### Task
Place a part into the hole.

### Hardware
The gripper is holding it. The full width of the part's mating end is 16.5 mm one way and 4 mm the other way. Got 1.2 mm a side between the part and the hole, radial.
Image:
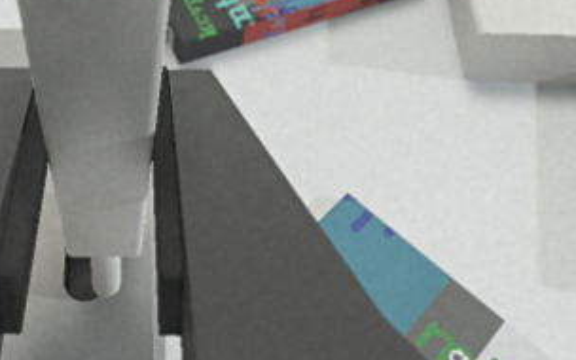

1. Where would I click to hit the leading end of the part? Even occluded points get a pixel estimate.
[107, 245]
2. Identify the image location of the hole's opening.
[86, 240]
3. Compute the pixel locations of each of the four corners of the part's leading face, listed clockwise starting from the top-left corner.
[96, 198], [120, 198], [119, 296], [92, 296]
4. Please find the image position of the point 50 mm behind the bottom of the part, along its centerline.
[100, 19]
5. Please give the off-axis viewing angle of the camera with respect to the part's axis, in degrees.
29°
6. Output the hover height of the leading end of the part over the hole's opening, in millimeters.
1.4 mm
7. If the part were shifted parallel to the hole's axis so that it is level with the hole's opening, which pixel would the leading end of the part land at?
[107, 249]
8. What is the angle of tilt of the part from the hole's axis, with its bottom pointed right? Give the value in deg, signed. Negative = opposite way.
0
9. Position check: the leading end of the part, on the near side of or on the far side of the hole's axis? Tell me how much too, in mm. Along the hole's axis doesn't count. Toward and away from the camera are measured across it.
Near side, 1.8 mm
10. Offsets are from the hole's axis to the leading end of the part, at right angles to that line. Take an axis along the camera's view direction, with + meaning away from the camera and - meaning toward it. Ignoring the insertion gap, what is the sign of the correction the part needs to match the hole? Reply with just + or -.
+
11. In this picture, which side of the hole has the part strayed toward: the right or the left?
It has strayed toward the right.
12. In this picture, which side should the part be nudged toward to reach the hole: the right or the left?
It should be nudged toward the left.
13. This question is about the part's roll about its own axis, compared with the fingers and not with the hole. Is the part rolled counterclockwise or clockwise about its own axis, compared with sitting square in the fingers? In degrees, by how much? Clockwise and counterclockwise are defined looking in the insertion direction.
0°
